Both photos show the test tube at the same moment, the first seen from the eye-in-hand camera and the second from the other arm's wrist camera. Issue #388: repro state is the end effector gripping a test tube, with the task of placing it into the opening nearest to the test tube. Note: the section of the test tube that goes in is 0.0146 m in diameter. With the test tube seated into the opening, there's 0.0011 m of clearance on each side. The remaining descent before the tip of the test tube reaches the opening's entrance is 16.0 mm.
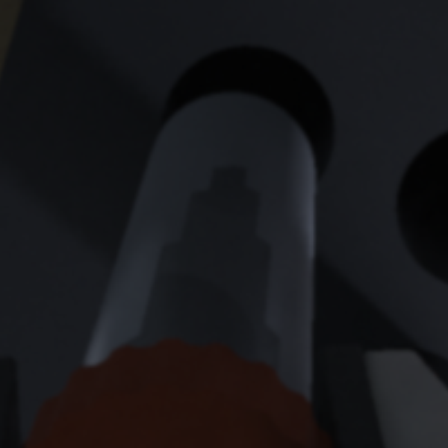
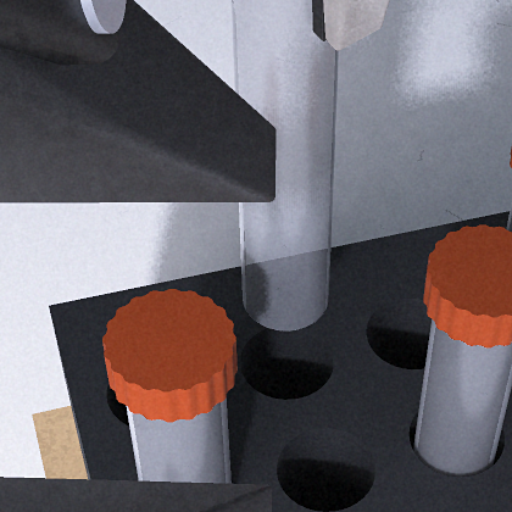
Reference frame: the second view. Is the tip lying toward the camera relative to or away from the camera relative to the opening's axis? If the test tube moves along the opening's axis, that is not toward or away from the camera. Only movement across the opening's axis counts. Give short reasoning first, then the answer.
The second view: tip at x=285, y=301, opening at x=287, y=361
The first view: tip at x=232, y=170, opening at x=247, y=131
Let g be the gap along the axis, d the offset away from the second view's camera, and s the offset to the right in the second view
s ≈ -0.3 mm
In the second view it looks 10.3 mm out along the axis: 0.61 g + 0.8 d = 10.3
In the first view it looks -0.9 mm across the axis (right is positive): -0.9 d + 0.45 s = -0.9
Solving: g = 15.8 mm, d = 0.8 mm
Answer: Away
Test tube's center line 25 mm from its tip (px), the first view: x=218, y=251
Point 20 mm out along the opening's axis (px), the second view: x=287, y=289
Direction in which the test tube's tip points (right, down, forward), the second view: [-0.08, 0.60, 0.80]
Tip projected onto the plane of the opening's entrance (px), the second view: x=285, y=357
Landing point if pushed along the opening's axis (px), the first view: x=238, y=129
